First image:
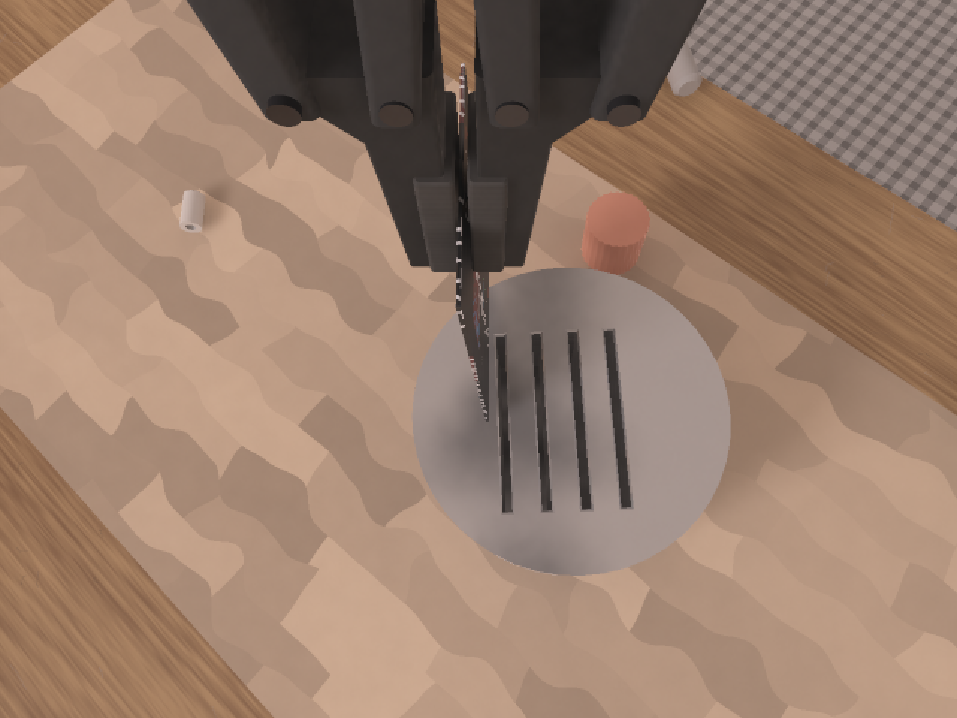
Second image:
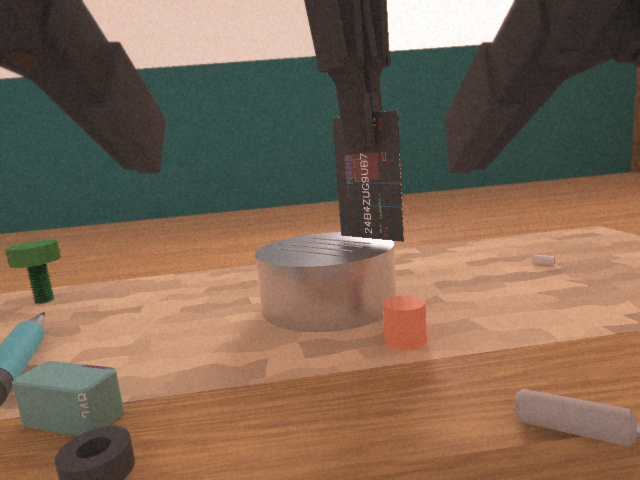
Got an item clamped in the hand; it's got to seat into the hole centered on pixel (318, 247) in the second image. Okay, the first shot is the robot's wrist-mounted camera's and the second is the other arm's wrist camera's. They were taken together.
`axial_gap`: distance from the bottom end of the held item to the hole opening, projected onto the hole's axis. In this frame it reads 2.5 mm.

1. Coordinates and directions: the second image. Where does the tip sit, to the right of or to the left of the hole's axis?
right

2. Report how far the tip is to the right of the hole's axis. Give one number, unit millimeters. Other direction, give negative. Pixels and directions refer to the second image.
37.2

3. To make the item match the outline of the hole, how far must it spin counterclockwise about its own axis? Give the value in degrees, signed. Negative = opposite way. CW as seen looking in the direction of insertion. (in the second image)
2

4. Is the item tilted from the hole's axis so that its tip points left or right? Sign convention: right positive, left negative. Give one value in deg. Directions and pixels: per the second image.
0

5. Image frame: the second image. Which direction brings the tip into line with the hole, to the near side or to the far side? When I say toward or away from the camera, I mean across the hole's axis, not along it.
near side

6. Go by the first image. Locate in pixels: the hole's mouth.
(579, 415)

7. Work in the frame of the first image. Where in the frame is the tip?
(487, 339)

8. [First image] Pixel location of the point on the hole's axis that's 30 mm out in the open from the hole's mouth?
(588, 388)

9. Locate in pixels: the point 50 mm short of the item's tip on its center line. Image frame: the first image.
(475, 265)

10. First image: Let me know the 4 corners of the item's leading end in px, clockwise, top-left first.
(486, 267), (488, 267), (488, 417), (485, 417)

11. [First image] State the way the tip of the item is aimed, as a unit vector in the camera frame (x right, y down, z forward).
[0.06, 0.32, 0.95]

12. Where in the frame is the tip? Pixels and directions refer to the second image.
(370, 238)

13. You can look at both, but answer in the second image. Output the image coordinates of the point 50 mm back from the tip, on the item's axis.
(366, 167)

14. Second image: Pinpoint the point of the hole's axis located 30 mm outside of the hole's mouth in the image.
(315, 205)

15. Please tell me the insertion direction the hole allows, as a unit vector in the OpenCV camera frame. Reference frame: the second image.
[0.08, 0.97, 0.22]

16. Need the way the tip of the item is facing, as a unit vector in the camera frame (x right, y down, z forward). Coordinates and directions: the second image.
[0.08, 0.97, 0.22]

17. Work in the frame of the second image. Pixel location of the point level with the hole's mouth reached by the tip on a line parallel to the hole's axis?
(371, 241)

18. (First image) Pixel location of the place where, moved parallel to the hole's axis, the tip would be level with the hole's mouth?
(487, 341)

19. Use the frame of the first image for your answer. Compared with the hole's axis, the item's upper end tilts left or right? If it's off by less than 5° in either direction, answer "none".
none

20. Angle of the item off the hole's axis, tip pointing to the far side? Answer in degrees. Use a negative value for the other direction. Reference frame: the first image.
0
